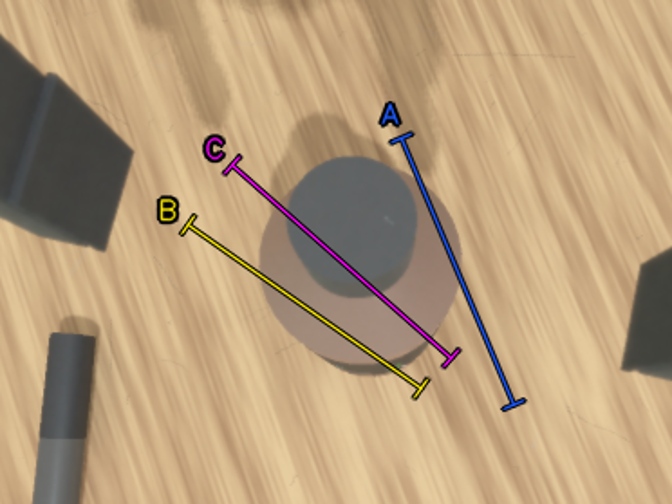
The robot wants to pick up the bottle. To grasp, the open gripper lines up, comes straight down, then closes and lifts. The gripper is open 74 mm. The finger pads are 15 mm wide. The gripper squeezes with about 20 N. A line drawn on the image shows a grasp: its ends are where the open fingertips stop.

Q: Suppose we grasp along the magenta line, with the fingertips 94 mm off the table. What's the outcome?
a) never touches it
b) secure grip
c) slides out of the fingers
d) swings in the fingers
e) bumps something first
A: b
